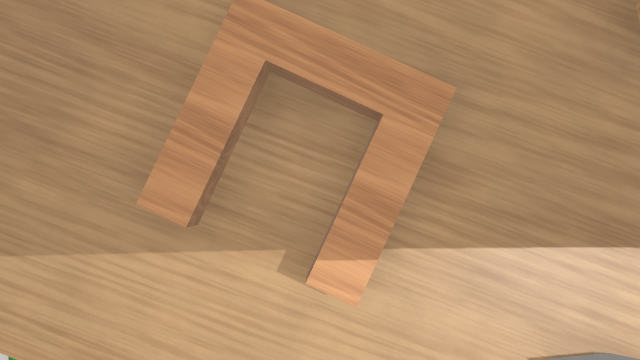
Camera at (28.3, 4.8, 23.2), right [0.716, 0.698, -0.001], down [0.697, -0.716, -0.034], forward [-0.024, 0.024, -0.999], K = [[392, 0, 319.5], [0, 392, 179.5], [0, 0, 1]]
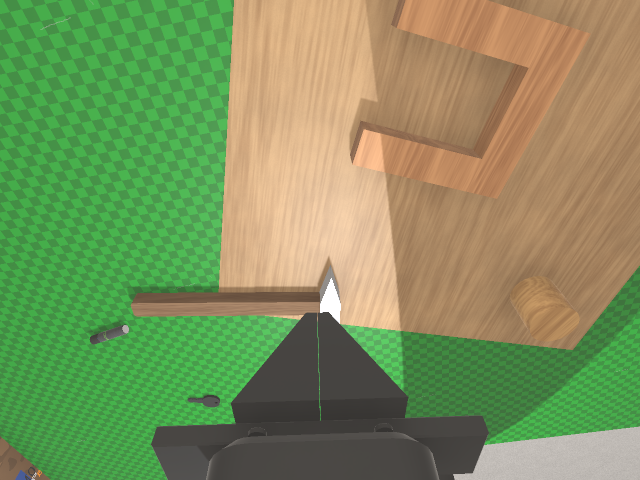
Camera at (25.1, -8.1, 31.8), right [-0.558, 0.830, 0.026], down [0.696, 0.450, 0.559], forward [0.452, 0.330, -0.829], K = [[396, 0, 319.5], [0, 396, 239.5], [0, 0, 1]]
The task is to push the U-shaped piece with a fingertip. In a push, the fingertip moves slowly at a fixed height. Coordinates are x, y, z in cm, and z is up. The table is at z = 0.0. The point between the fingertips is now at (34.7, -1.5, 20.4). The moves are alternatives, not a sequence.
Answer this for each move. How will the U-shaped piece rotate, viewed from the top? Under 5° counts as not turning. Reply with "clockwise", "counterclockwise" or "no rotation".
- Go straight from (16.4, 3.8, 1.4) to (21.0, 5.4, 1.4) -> no rotation
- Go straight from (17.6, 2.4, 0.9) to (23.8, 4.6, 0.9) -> counterclockwise
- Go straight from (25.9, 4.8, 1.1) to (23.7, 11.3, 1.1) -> no rotation
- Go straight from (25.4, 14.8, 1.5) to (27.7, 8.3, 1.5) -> clockwise
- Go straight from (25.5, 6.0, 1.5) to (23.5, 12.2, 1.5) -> no rotation
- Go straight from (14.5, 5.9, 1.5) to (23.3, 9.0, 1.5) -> clockwise
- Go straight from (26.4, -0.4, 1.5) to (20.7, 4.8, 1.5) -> clockwise
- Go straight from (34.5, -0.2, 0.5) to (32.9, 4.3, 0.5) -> counterclockwise
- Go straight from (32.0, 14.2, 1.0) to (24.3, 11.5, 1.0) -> counterclockwise
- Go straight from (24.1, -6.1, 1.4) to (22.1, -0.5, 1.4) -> clockwise
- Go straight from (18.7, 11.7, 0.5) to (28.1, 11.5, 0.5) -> clockwise
